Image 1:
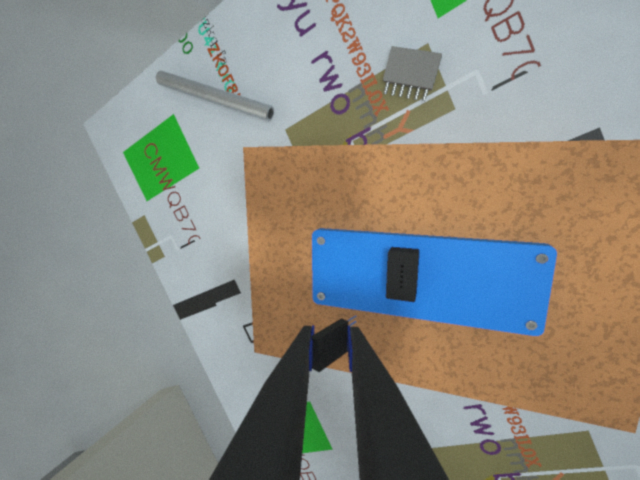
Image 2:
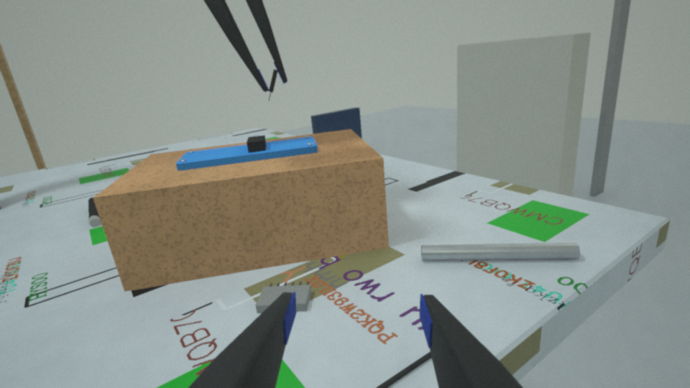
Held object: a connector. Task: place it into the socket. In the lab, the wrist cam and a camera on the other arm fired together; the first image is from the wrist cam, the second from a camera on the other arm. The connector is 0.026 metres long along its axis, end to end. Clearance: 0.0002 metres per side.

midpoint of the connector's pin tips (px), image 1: [355, 327]
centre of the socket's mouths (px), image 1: [401, 276]
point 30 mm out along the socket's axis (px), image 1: [392, 301]
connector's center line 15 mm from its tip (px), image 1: [333, 342]
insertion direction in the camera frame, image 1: [0.34, -0.22, 0.92]
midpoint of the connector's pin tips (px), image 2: [268, 100]
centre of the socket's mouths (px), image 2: [256, 138]
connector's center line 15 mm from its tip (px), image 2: [272, 82]
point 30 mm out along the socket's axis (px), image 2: [249, 101]
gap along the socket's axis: 0.028 m
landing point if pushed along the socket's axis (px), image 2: [274, 133]
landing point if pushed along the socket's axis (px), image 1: [369, 301]
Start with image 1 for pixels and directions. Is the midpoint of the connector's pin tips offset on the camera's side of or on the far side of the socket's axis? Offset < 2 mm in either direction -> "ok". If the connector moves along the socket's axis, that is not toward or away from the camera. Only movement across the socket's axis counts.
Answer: far side
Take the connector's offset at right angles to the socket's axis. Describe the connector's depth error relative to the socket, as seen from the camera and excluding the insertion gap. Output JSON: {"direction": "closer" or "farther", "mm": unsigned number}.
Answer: {"direction": "farther", "mm": 19}
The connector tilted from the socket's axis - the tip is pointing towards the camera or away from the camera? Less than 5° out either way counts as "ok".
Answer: towards
